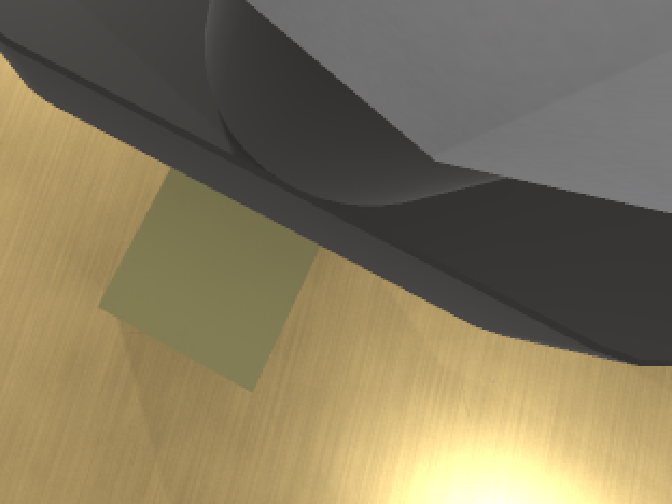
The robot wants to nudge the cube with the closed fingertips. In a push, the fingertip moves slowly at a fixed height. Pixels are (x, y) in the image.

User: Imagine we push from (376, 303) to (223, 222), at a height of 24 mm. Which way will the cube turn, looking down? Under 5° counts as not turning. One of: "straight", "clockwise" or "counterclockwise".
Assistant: counterclockwise
